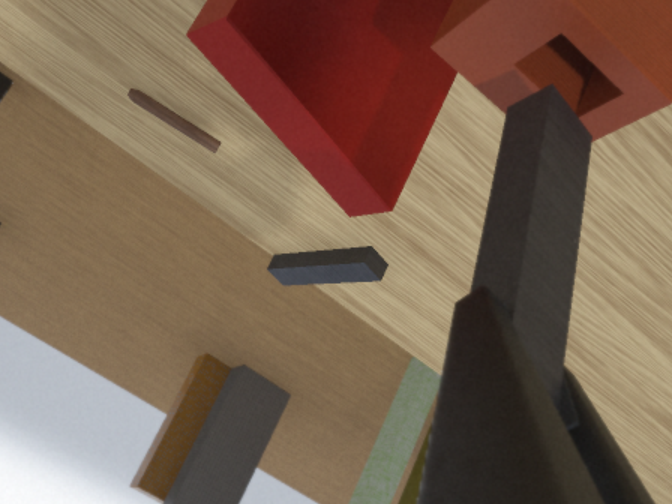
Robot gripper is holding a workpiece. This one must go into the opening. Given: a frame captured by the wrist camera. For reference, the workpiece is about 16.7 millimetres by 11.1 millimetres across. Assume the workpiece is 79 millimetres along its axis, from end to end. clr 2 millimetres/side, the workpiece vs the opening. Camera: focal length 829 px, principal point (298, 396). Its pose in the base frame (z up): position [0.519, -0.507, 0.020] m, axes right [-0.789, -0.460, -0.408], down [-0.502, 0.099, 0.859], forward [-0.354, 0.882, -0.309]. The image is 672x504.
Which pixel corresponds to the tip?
(550, 121)
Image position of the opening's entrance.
(567, 78)
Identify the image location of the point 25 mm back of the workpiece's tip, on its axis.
(536, 203)
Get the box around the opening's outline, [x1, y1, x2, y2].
[513, 32, 624, 120]
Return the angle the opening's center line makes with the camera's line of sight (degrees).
47
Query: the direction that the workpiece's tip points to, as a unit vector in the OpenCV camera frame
[0.26, -0.83, 0.49]
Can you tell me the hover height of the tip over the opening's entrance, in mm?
13
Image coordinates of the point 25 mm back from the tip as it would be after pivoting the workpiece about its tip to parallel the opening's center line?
(513, 210)
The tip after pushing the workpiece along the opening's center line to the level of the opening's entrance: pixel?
(568, 78)
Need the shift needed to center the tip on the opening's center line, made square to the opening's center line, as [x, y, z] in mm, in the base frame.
[-0.1, 0.2, 0.0]
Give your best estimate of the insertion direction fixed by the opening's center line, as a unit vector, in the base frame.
[0.00, 0.00, -1.00]
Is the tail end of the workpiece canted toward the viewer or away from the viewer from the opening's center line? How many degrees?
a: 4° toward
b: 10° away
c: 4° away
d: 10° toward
d
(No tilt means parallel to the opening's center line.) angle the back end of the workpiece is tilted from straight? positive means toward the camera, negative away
+10°
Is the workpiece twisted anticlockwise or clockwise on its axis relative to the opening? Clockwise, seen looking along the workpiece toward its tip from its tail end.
Clockwise
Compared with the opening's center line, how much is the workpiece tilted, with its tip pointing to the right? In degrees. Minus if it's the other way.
-9
